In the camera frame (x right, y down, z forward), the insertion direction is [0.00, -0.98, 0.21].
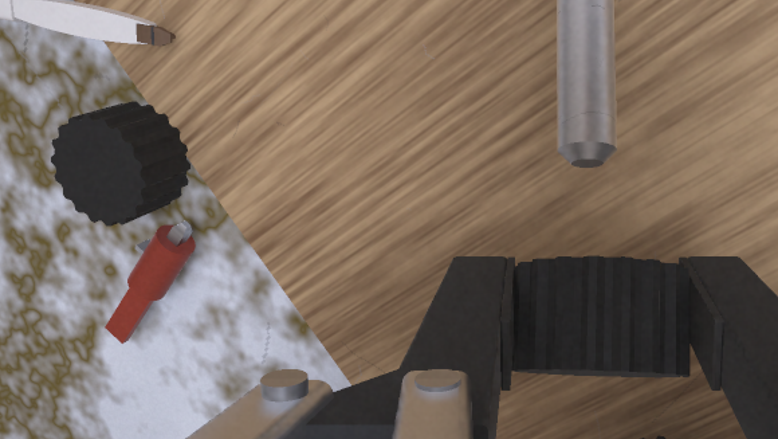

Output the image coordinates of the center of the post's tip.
(587, 163)

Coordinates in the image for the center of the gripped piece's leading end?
(601, 269)

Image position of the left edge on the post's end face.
(571, 163)

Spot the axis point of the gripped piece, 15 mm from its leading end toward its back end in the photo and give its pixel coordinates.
(599, 369)

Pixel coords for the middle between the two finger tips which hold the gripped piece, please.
(596, 285)

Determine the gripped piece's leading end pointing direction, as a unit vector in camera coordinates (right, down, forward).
[0.03, -0.98, 0.20]

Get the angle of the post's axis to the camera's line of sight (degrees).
74°

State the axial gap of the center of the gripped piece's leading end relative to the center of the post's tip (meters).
0.007 m

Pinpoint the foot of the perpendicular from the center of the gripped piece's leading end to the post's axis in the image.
(588, 224)

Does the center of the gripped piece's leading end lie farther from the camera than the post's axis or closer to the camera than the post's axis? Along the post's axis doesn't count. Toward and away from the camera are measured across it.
farther

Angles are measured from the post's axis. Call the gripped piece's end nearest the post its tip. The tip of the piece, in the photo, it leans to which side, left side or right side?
right
